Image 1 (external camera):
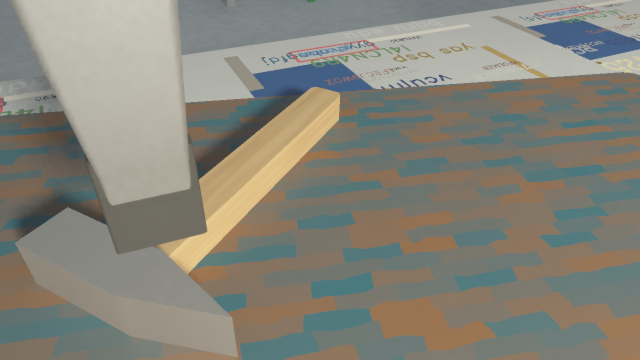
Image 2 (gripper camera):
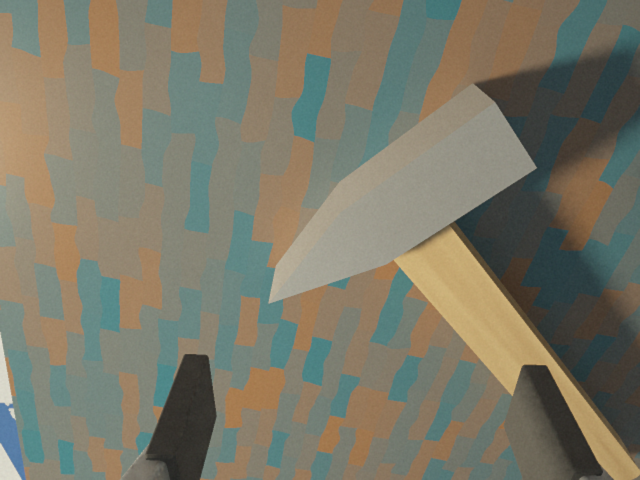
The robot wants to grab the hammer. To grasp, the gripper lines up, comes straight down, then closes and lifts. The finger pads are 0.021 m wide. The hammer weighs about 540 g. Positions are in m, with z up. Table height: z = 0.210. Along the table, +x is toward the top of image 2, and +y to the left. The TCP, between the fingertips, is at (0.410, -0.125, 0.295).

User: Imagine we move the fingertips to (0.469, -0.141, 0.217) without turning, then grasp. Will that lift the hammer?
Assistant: No

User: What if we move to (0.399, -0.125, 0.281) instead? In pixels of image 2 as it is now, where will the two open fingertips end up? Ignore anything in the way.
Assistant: (227, 377) and (489, 385)

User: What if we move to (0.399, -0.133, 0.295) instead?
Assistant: (247, 414) and (534, 423)
